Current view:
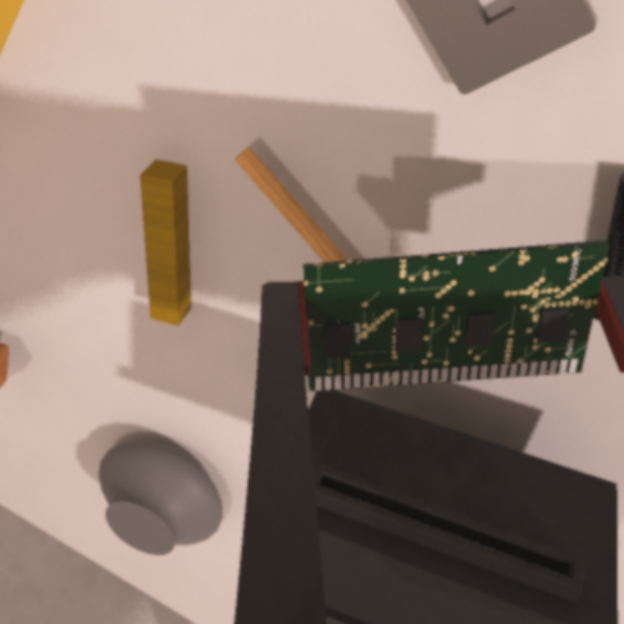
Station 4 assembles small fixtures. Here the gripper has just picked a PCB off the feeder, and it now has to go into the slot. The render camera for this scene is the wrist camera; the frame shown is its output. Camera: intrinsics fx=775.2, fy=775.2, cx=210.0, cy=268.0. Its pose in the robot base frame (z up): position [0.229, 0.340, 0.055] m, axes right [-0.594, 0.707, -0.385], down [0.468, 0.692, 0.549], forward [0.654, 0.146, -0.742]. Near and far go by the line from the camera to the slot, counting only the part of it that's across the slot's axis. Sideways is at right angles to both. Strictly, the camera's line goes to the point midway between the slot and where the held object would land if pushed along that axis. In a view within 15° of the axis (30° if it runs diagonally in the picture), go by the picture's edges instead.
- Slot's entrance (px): (440, 521)
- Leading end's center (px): (442, 380)
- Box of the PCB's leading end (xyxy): [311, 368, 577, 391]
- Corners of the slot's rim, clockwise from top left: (322, 473), (571, 562), (570, 575), (319, 483)
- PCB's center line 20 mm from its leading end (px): (449, 303)
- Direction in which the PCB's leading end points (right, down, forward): [0.10, 0.83, 0.56]
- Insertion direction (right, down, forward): [-0.05, 0.79, 0.61]
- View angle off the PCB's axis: 48.1 degrees
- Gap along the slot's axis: 38.4 mm
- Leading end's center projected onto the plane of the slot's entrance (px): (404, 492)
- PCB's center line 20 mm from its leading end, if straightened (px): (467, 307)
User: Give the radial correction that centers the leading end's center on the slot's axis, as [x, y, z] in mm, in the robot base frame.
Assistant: [-5.5, 7.4, 4.5]
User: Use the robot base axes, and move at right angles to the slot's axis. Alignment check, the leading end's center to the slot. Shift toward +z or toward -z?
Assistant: +z
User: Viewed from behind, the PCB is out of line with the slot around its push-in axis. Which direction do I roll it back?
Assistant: Clockwise
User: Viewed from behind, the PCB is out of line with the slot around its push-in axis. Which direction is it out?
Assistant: Counterclockwise
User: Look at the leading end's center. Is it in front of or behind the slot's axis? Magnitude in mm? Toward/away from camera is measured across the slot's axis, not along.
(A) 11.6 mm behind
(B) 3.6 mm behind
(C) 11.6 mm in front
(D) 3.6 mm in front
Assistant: B
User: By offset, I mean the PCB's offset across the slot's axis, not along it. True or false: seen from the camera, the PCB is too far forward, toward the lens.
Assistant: False
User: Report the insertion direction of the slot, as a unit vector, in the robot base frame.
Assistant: [0.80, 0.60, 0.00]
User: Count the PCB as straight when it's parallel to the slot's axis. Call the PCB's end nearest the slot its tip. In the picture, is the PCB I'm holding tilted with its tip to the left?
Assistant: No
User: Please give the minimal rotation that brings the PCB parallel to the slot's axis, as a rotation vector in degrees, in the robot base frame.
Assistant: [0, 0, -10]
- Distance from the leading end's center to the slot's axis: 10.3 mm
